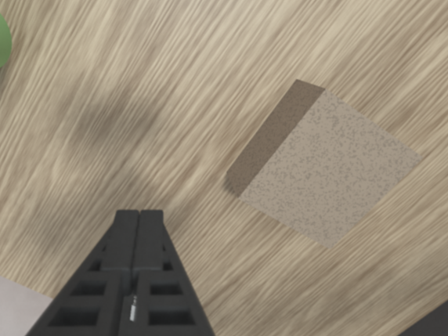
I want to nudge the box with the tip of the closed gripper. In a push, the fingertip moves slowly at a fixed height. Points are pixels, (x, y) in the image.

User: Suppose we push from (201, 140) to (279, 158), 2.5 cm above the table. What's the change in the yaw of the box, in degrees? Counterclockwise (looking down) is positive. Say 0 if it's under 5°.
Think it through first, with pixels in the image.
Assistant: In the image, it goes mostly right.
The center of mass is at (313, 165).
The push's line passes through the center of mass.
Pushing right, through the center of mass, slides it with almost no turn.
Answer: 0
